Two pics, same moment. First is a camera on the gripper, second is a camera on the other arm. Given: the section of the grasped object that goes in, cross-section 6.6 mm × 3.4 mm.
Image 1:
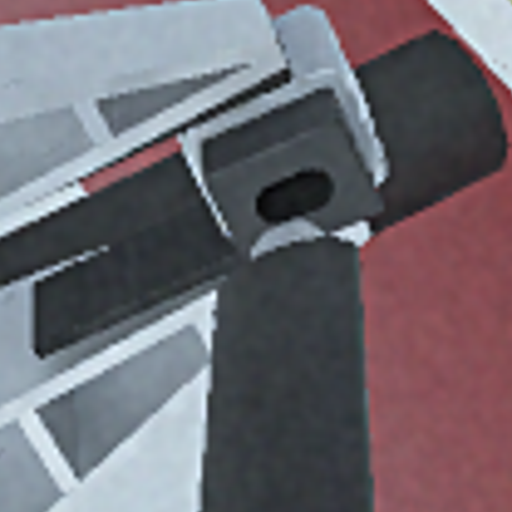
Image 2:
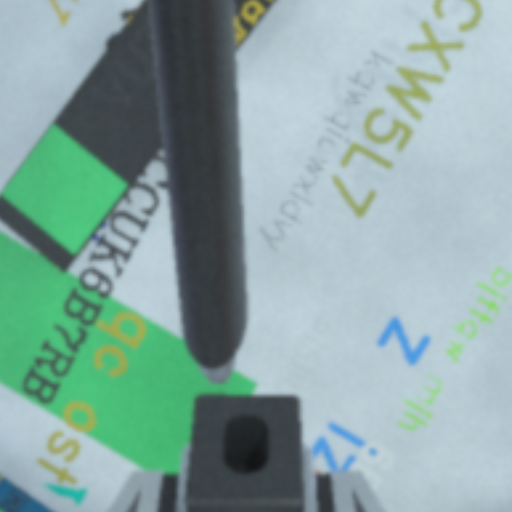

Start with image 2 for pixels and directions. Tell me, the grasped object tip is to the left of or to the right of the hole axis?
Left

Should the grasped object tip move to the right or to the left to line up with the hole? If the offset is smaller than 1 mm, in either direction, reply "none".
Right

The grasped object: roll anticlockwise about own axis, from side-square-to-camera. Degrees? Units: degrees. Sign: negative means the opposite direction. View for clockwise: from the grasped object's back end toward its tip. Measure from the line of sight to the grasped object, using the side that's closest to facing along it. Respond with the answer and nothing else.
-4

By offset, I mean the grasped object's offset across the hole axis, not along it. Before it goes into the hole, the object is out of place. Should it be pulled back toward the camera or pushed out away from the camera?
Pushed out

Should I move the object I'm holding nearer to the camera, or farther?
I should move it farther.

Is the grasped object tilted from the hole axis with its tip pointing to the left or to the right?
Right

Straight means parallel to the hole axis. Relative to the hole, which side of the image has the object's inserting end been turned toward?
Right

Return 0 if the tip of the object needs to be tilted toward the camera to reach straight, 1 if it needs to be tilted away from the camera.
0

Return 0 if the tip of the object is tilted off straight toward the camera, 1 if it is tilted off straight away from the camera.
1

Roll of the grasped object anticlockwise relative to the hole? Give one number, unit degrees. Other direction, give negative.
1
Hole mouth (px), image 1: (294, 197)
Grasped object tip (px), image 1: (287, 234)
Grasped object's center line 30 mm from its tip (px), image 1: (284, 456)
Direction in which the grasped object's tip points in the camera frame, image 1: [0.02, -0.41, 0.91]
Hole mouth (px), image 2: (246, 443)
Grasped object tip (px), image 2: (218, 366)
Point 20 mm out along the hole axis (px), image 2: (244, 266)
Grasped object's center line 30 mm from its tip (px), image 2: (196, 67)
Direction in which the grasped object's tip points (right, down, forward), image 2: [0.03, 0.82, 0.58]
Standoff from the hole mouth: 0.99 cm
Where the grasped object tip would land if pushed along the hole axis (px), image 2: (220, 449)
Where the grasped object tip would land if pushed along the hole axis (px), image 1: (275, 179)
